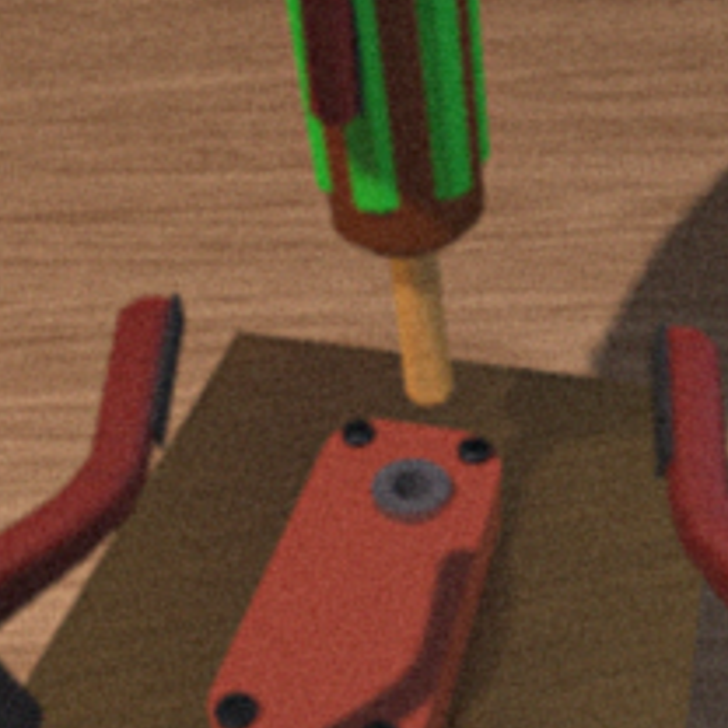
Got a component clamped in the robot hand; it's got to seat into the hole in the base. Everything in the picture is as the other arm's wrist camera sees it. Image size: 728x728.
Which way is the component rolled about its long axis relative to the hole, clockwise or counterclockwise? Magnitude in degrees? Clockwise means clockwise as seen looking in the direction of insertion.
Can't tell exactly from this view: probably between 28° clockwise and 0°. I'd look again from closer, or from another side.
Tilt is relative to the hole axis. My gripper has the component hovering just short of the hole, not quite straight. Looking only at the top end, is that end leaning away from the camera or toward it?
Away from the camera.
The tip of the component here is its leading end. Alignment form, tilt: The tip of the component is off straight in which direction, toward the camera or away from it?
The tip is off straight by 4° toward the camera.
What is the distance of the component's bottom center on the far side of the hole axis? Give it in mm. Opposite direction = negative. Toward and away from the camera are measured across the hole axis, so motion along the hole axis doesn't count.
-1.3
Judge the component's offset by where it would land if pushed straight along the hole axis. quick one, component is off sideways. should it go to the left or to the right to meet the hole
to the left
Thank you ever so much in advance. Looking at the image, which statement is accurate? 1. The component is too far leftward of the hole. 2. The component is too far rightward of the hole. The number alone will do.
2
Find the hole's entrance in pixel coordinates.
(410, 485)
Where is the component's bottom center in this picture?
(430, 393)
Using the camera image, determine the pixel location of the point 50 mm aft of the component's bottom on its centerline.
(395, 107)
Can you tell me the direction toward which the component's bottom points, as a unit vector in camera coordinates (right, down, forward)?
[0.11, 0.80, 0.58]
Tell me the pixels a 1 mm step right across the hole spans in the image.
5.7
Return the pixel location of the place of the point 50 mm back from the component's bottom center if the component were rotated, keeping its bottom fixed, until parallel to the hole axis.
(417, 115)
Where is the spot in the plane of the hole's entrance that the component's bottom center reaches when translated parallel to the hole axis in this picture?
(434, 488)
